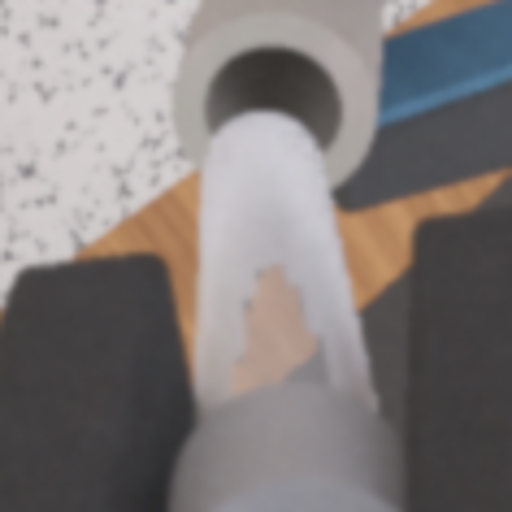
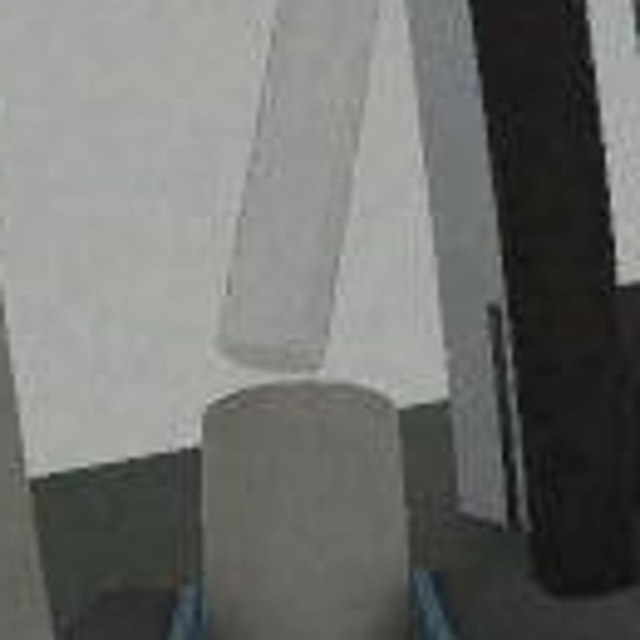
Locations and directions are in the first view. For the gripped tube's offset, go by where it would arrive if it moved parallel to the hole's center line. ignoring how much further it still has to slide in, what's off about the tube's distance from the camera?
it's too far
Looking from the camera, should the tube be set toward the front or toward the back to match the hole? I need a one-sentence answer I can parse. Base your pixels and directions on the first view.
It should be set toward the front.
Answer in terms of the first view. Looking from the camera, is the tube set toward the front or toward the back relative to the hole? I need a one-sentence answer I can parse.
It is set toward the back.
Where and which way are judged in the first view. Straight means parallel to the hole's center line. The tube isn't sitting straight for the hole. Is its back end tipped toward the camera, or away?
Toward
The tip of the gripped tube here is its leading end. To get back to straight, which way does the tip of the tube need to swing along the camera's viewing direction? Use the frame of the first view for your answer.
Toward the camera
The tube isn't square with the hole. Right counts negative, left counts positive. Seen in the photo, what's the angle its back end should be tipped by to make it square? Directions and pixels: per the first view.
3.3°
